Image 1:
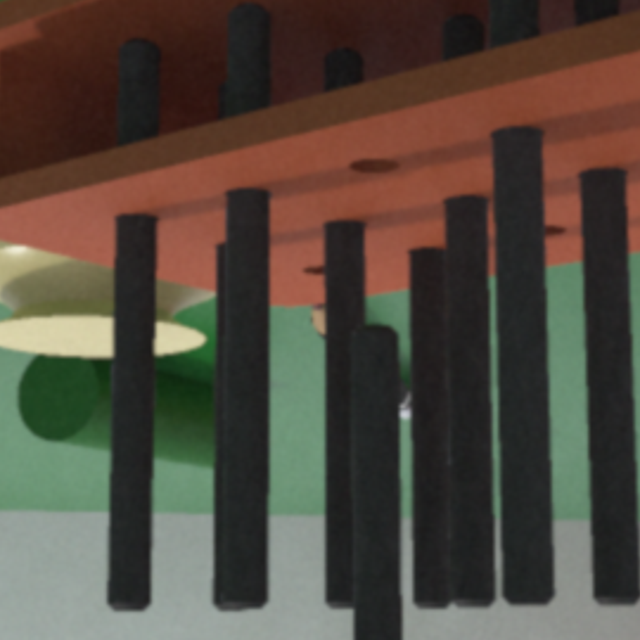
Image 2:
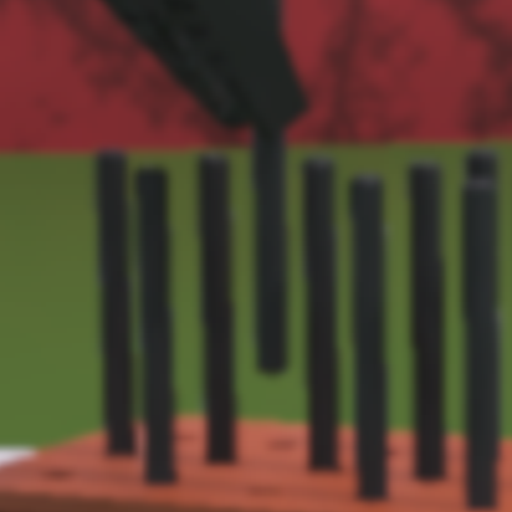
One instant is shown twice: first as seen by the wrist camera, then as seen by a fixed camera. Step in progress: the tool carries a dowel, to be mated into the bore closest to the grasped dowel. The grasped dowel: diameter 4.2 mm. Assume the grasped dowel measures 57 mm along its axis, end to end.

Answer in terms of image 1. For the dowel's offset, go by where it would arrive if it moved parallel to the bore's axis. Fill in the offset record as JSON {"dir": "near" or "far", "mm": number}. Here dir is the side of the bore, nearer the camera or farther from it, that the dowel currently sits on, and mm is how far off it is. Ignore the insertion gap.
{"dir": "far", "mm": 1.3}
